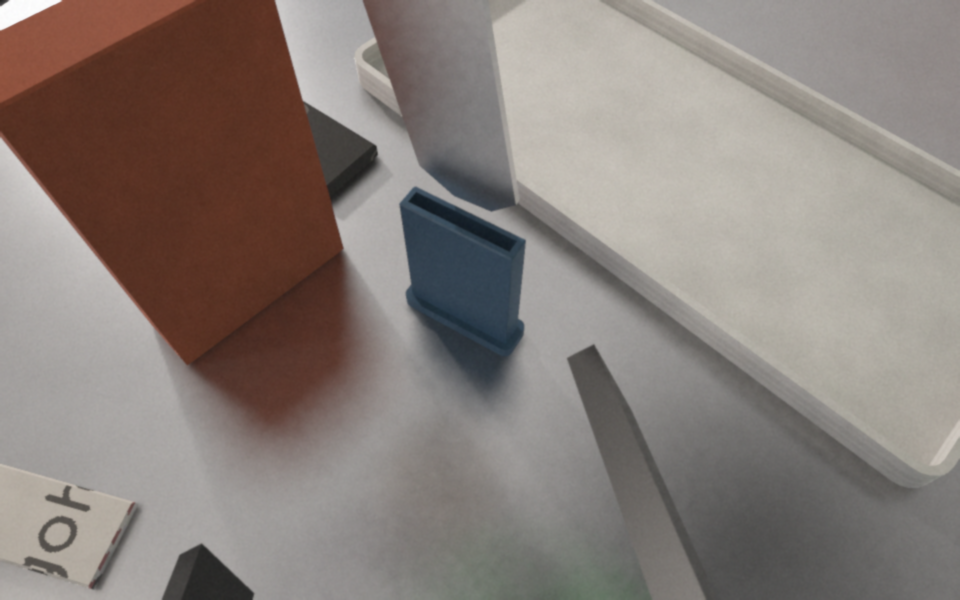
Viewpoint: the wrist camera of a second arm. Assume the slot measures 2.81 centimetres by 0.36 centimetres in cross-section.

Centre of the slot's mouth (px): (461, 221)
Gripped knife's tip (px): (473, 202)
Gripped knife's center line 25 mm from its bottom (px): (455, 132)
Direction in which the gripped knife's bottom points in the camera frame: [0.14, 0.46, 0.87]
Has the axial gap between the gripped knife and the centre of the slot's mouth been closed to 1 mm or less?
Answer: Yes
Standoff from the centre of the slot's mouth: 0.7 mm
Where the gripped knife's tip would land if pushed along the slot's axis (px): (473, 204)
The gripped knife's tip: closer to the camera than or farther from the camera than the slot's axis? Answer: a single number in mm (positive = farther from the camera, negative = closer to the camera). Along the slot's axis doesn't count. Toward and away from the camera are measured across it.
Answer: +4.9
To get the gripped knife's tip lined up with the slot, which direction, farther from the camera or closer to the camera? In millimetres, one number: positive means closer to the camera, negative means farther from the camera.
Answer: +4.9
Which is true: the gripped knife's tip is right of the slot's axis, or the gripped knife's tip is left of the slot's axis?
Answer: Right
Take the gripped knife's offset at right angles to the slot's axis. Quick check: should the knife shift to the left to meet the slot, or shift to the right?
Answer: It should shift to the left.
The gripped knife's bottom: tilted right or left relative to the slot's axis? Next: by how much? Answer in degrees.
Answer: 8° right
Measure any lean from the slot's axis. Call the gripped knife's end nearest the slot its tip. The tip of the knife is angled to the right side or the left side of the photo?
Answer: It is angled to the right side.
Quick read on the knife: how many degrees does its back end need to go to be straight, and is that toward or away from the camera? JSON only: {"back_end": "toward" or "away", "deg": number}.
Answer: {"back_end": "away", "deg": 3}
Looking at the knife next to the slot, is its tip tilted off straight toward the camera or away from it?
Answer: Its tip is tilted off away from the camera.
